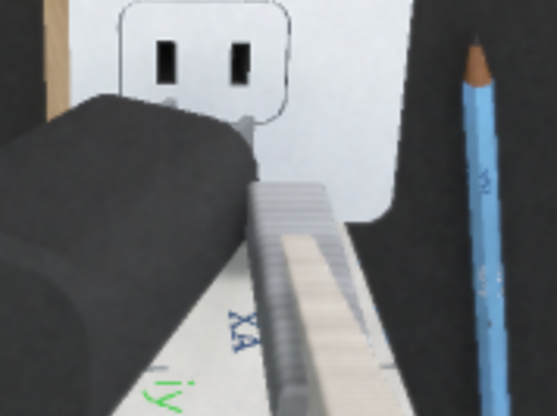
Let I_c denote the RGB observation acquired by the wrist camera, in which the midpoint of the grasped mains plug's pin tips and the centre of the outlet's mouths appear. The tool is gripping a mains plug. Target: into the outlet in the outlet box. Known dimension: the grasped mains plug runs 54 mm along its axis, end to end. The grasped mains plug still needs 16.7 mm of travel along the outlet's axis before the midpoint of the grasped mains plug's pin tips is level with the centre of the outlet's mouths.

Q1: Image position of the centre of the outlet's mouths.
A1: (203, 63)
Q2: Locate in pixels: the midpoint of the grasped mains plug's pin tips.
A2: (210, 126)
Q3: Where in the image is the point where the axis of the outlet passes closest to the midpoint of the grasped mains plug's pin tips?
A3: (210, 115)
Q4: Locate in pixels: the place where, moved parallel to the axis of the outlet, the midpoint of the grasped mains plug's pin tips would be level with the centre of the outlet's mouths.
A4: (203, 72)
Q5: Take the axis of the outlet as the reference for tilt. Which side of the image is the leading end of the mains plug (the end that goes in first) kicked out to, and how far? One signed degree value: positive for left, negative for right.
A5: -25.9°
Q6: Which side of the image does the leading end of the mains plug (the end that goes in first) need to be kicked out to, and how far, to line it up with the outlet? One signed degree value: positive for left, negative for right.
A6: 25.9°
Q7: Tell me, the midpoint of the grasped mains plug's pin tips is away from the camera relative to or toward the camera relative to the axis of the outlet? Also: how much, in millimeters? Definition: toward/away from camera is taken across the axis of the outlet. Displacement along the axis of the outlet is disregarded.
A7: away, 1.7 mm
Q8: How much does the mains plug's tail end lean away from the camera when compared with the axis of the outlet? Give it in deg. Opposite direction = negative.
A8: -15.0
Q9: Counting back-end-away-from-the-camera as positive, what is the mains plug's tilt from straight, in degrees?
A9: -15.0 degrees
